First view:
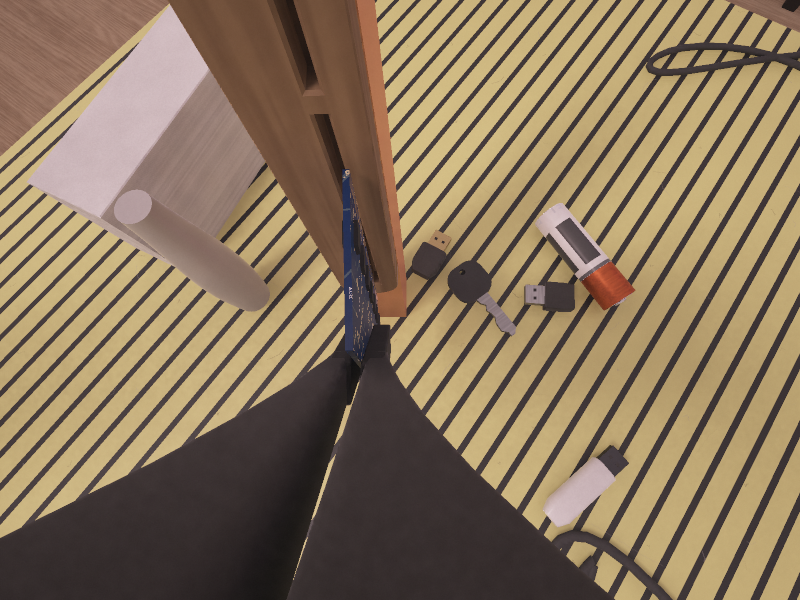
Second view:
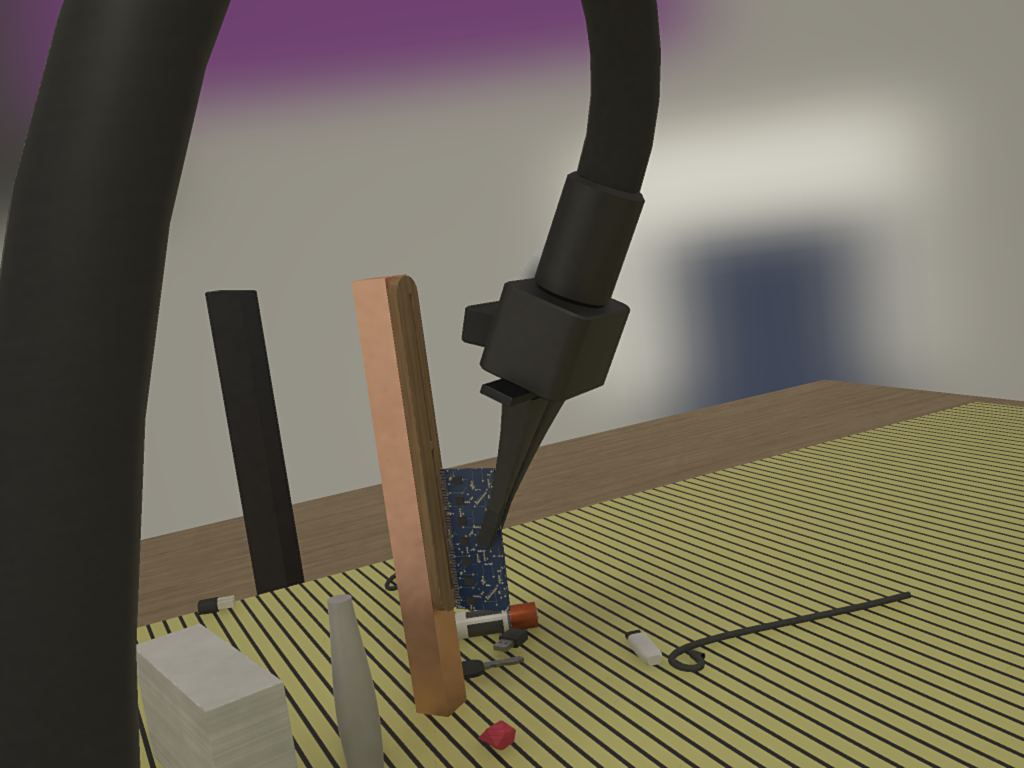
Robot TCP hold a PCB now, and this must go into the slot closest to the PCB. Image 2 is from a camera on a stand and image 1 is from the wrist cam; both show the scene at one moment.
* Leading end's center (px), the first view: (365, 254)
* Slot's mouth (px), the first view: (359, 232)
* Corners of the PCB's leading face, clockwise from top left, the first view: (343, 175), (350, 175), (377, 295), (373, 295)
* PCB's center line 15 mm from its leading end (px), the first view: (367, 296)
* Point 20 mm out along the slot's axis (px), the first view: (357, 293)
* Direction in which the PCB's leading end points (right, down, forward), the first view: [-0.06, -0.96, 0.27]
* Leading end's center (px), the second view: (448, 539)
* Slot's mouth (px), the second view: (442, 520)
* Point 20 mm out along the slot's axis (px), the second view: (468, 521)
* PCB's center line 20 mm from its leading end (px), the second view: (474, 539)
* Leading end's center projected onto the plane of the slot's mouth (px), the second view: (445, 539)
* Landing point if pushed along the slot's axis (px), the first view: (366, 249)
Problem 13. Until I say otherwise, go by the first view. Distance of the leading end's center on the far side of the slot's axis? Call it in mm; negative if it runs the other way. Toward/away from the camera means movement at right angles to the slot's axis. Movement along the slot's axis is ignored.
13.2
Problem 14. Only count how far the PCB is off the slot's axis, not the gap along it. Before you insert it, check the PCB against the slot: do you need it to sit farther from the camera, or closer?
Closer
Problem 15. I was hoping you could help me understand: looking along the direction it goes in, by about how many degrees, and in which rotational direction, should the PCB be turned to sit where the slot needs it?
2° counterclockwise
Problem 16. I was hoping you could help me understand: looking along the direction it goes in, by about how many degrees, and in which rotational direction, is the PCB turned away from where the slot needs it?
2° clockwise
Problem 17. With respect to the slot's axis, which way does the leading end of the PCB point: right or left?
Left
